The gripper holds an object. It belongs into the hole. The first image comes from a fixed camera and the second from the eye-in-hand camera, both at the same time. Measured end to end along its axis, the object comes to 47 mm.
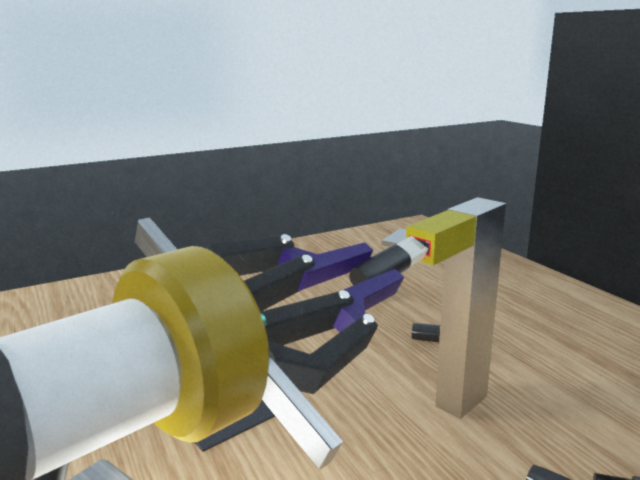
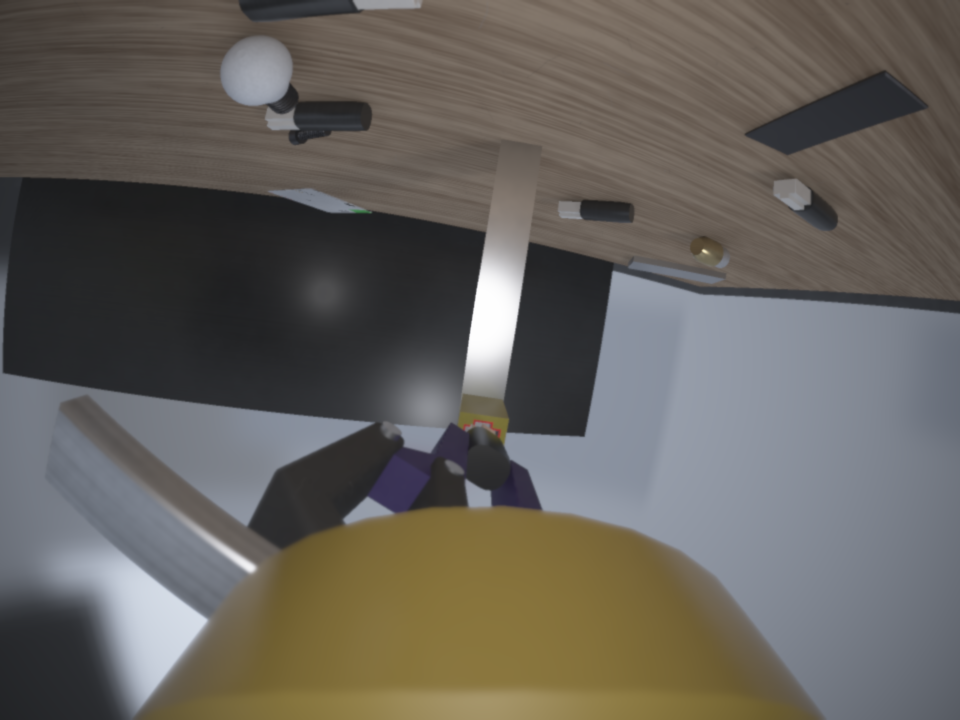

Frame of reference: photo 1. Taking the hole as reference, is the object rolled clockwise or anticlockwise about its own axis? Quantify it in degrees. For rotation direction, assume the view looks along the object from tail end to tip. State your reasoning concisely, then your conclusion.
Across its tip, its midline runs from [409, 240] to [426, 253]
Matched to the hole, that would run from [408, 244] to [427, 249]
So it's rolled about 25° clockwise
Answer: clockwise, 25 degrees
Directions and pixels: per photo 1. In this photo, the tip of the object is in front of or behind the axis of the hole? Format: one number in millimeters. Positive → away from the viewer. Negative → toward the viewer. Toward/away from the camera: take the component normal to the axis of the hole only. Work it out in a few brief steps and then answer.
Photo 1: tip at [417, 246], hole at [419, 245]
Photo 2: tip at [480, 439], hole at [480, 438]
Let g be the gap along the axis, d the offset away from photo 1's camera, and s the offset downward in photo 1
s ≈ 0.1 mm
In photo 1 it looks 1.0 mm out along the axis: 0.63 g + 0.78 d = 1.0
In photo 2 it looks -0.3 mm across the axis (right is positive): 0.93 d - 0.37 s = -0.3
Solving: g = 1.9 mm, d = -0.3 mm
Answer: -0.3
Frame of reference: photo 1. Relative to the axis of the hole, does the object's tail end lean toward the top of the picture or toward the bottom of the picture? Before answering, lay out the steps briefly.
Tip at [417, 246]
30 mm back along its center line: [381, 267]
If it were straight, that would be at [382, 262]
The difference has a component of 4.8 px toward the bottom of the picture
At about 2.05 px/mm, that's 4.8 / 2.05 = 2.3 mm
Its tail end leans asin(2.3 / 30) = 4° that way, so its tip points toward the top of the picture
Answer: down
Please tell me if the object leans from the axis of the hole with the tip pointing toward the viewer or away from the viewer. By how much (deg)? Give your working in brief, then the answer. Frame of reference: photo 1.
If it were straight, the object would be seen about 39° from end-on
It's seen about 43° from end-on
Its tail end leans 43 - 39 = 4° away from the viewer, so its tip points toward the viewer
Answer: toward, 4 degrees
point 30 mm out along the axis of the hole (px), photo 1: [384, 261]
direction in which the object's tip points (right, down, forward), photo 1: [0.70, -0.34, 0.63]
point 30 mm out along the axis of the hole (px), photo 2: [481, 462]
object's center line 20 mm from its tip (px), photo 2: [482, 449]
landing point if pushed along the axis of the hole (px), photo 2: [480, 438]
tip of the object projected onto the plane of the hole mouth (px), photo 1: [420, 245]
